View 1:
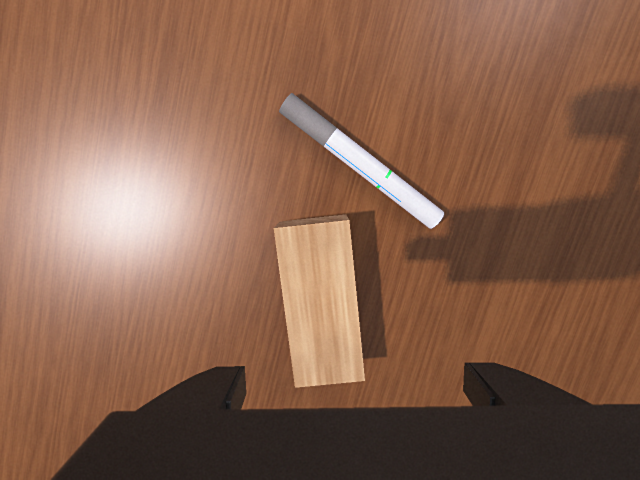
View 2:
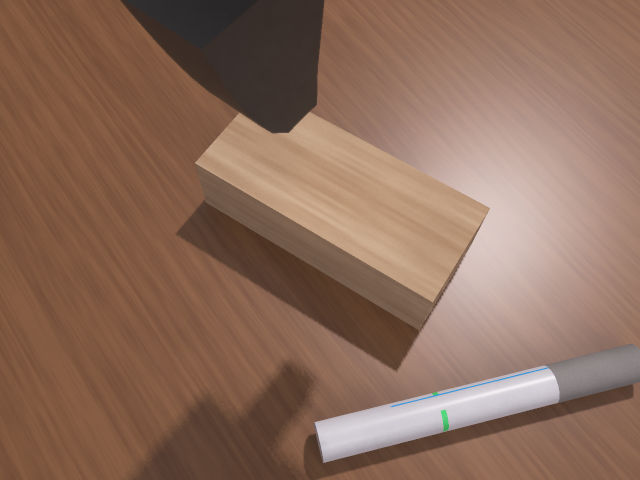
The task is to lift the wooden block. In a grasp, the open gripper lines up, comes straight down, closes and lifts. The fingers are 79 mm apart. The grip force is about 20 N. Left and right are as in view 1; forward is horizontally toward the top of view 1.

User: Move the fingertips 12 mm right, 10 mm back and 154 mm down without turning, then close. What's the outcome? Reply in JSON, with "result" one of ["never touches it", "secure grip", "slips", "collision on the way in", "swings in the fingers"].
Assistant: {"result": "collision on the way in"}

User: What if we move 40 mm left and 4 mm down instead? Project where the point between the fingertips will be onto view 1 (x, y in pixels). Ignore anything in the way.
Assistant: (247, 371)

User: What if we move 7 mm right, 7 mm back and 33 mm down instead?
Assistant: (362, 352)

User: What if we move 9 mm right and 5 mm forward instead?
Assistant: (379, 365)

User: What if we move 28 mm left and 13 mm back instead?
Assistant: (278, 409)
